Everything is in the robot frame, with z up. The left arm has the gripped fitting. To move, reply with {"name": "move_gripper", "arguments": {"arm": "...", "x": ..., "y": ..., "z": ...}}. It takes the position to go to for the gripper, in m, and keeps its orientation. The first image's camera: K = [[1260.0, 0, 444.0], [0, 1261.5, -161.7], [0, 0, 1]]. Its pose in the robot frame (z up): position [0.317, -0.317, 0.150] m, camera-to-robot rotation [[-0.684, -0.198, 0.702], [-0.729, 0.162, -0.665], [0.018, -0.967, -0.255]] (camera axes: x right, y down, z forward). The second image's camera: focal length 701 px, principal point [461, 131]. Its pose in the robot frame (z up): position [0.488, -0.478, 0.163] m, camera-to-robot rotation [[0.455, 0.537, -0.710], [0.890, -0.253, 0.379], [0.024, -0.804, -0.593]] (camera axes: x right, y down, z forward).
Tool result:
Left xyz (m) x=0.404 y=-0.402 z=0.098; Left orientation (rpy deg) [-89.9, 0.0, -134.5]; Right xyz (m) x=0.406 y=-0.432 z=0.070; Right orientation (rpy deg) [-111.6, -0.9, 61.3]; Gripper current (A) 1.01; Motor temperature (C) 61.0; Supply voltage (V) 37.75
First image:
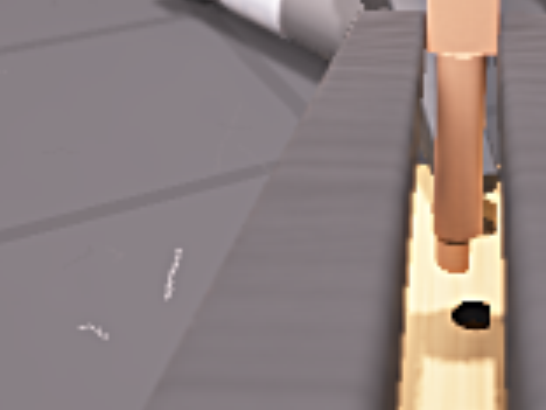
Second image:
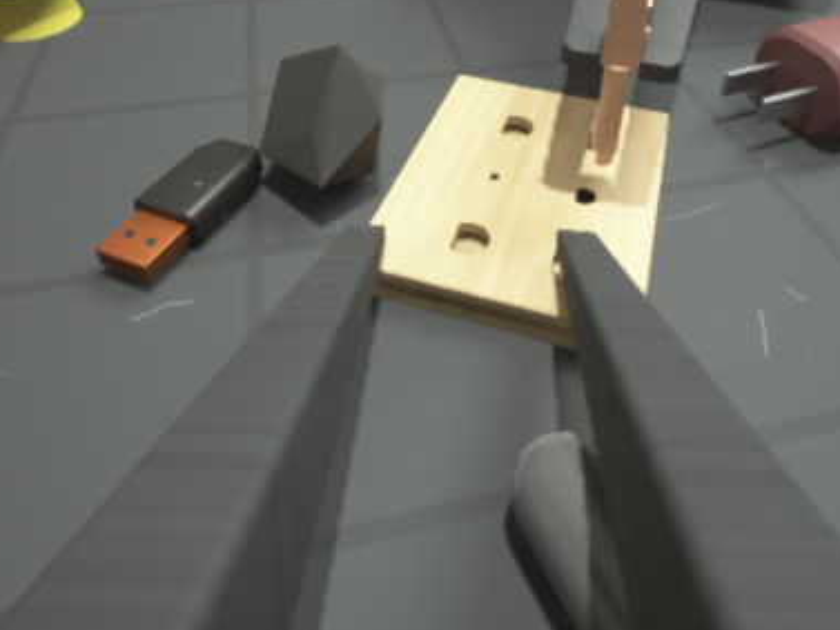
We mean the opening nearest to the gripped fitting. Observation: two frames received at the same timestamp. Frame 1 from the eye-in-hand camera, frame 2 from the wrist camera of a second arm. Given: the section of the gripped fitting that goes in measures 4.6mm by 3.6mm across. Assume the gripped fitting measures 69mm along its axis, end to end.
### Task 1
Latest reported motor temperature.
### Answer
61.0 C
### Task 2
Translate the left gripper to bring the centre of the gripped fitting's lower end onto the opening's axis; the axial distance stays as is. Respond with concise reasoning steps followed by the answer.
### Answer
Now at x=0.404 y=-0.402 z=0.098
Move by x=0.000 y=-0.004 z=0.000
x: 0.404 + 0.000 = 0.404
y: -0.402 - 0.004 = -0.406
z: 0.098 + 0.000 = 0.098
Answer: {"name": "move_gripper", "arguments": {"arm": "left", "x": 0.404, "y": -0.406, "z": 0.098}}
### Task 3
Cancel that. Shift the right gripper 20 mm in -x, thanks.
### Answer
{"name": "move_gripper", "arguments": {"arm": "right", "x": 0.386, "y": -0.432, "z": 0.070}}
